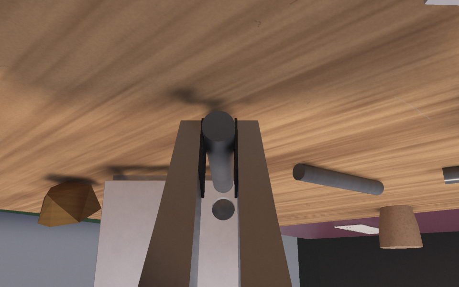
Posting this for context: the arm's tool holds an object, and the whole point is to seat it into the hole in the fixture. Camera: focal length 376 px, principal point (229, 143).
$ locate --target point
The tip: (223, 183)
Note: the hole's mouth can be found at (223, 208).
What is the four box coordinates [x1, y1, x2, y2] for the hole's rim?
[211, 197, 234, 220]
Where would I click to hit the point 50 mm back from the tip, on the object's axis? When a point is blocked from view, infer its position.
(219, 143)
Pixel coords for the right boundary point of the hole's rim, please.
(234, 208)
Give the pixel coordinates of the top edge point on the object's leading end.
(223, 173)
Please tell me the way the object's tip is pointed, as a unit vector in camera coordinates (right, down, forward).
[0.00, 0.32, 0.95]
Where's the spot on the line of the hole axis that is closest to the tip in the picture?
(222, 198)
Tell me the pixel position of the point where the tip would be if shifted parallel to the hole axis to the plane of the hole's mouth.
(224, 195)
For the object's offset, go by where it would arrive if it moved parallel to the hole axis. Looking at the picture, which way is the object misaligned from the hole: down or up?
Up
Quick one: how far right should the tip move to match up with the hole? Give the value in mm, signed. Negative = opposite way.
-0.4
